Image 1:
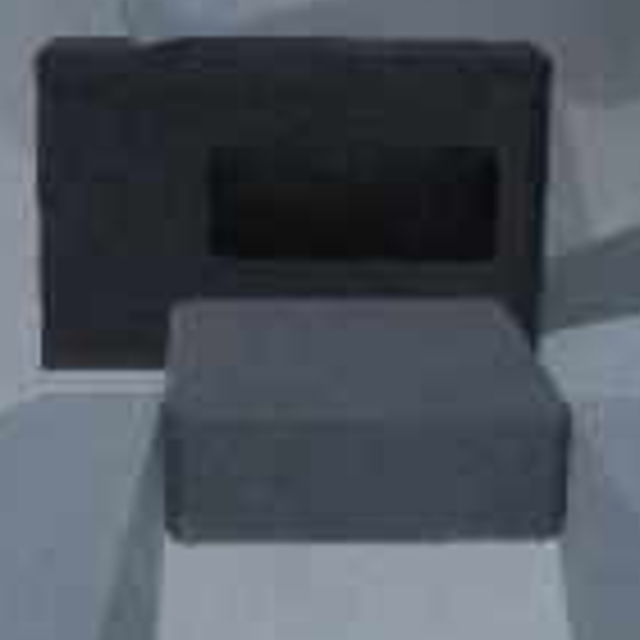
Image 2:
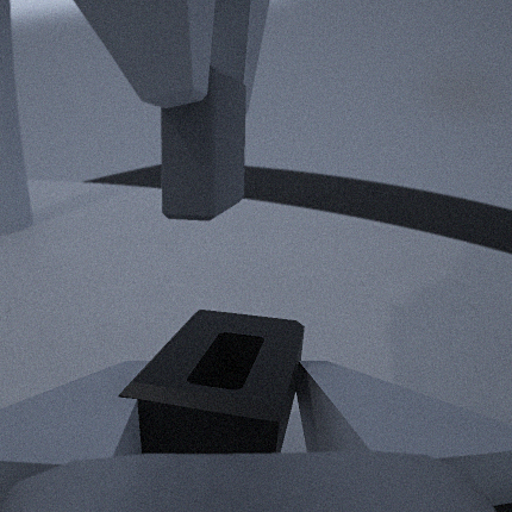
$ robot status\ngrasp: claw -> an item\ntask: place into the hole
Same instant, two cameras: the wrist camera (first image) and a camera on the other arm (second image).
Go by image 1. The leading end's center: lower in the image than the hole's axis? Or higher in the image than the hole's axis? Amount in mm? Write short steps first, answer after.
Leading end at [338, 358], hole at [353, 203]
Gap along the axis ≈ 28.0 mm
Pushed straight in, it lands at [329, 266]
Its miss has a component of 62.9 px toward the bottom of the picture
Scale that way ≈ 11.38 px/mm
Offset = 62.9 / 11.38 = 5.5 mm
Answer: 5.5 mm lower

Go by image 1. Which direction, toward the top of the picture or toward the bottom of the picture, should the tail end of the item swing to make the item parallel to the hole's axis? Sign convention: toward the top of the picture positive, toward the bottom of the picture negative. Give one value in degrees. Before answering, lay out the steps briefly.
Leading end at [338, 358]
20 mm back along its center line: [363, 450]
If it were straight, that would be at [348, 452]
The difference has a component of 1.5 px toward the top of the picture
At about 15.66 px/mm, that's 1.5 / 15.66 = 0.1 mm
Its tail end leans asin(0.1 / 20) = 0° that way
Answer: 0

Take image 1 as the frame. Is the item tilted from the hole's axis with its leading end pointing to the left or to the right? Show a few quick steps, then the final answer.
Leading end at [338, 358]
20 mm back along its center line: [363, 450]
If it were straight, that would be at [348, 452]
The difference has a component of 14.6 px to the right
At about 16.6 px/mm, that's 14.6 / 16.6 = 0.9 mm
Its tail end leans asin(0.9 / 20) = 3° that way, so its leading end points to the left
Answer: Left

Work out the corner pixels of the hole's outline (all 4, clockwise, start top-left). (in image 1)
[207, 143], [500, 146], [495, 262], [207, 259]

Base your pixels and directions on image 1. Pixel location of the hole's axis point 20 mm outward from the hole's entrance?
[363, 256]

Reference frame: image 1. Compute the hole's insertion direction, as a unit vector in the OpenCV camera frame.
[0.00, -0.27, 0.96]

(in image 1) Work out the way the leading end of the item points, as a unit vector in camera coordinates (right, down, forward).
[-0.04, -0.27, 0.96]

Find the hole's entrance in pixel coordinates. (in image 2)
[229, 357]

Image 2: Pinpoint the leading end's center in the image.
[207, 209]

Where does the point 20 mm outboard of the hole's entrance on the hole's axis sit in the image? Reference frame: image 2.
[233, 256]

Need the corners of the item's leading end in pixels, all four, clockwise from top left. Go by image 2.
[167, 218], [205, 200], [238, 202], [209, 221]

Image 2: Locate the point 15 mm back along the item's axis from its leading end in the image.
[207, 128]

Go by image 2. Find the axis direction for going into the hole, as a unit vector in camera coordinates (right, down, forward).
[-0.01, 0.91, 0.41]

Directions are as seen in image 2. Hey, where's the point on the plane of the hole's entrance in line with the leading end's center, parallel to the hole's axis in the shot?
[204, 349]
